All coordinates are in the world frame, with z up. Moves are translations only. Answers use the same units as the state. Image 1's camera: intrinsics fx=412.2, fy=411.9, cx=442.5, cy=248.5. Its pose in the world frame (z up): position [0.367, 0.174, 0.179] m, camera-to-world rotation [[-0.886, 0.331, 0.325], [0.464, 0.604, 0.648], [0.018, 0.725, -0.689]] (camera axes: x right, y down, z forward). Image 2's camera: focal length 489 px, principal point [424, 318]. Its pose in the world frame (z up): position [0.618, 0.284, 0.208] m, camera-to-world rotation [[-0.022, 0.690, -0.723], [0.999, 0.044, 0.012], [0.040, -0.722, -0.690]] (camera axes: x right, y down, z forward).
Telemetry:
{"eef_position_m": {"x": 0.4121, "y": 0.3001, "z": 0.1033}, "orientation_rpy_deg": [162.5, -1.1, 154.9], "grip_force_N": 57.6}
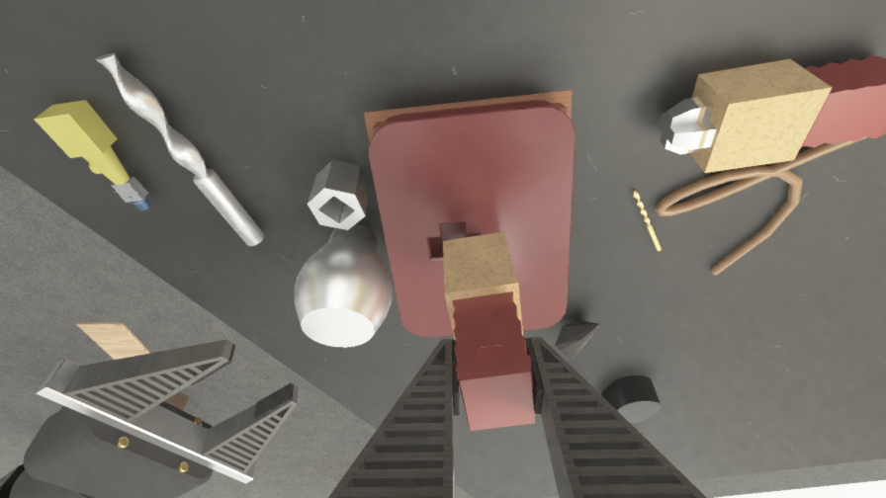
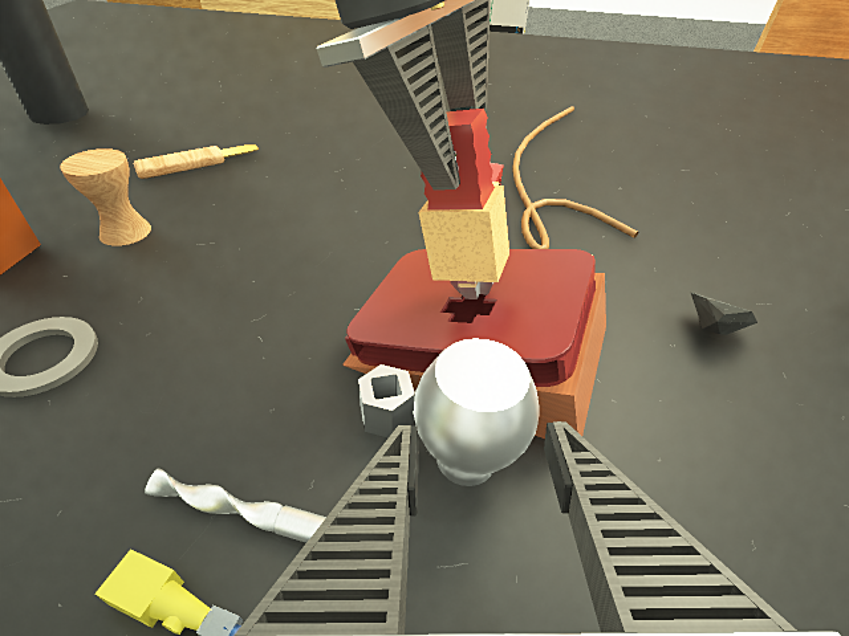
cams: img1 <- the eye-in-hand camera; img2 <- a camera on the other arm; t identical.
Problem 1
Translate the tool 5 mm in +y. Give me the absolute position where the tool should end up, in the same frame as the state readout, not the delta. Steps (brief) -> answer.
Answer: Now at {"x": 0.4121, "y": 0.3001, "z": 0.1033}
Move by {"x": 0.0000, "y": 0.0050, "z": 0.0000}
x: 0.4121 + 0.0000 = 0.4121
y: 0.3001 + 0.0050 = 0.3051
z: 0.1033 + 0.0000 = 0.1033
Answer: {"x": 0.4121, "y": 0.3051, "z": 0.1033}
